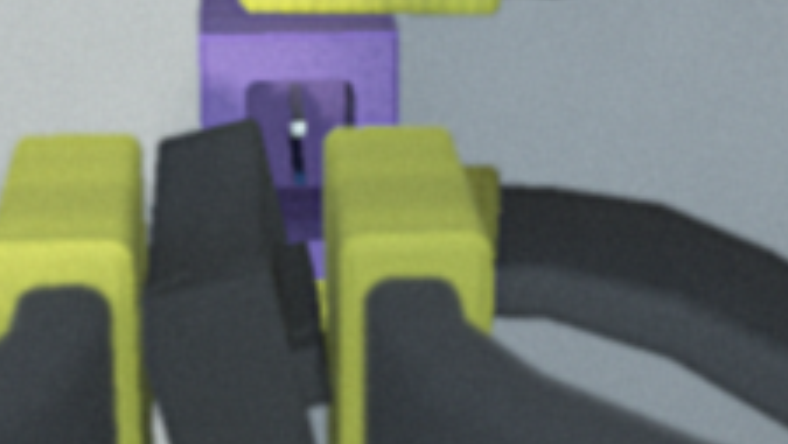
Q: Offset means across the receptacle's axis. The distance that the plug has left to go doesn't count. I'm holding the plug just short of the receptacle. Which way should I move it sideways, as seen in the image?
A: Right.
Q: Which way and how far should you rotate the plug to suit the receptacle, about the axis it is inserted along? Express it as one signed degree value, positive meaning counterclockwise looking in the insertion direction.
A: -12°
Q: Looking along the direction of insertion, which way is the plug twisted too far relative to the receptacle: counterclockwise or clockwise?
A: counterclockwise
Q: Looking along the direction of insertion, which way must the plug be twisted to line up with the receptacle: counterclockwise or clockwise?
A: clockwise
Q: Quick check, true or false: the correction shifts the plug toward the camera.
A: False
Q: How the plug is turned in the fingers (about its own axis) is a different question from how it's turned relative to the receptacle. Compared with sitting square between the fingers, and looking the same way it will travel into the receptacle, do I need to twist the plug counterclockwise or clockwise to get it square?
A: clockwise
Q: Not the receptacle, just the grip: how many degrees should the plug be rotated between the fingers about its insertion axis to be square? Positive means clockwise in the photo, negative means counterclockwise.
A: 12°
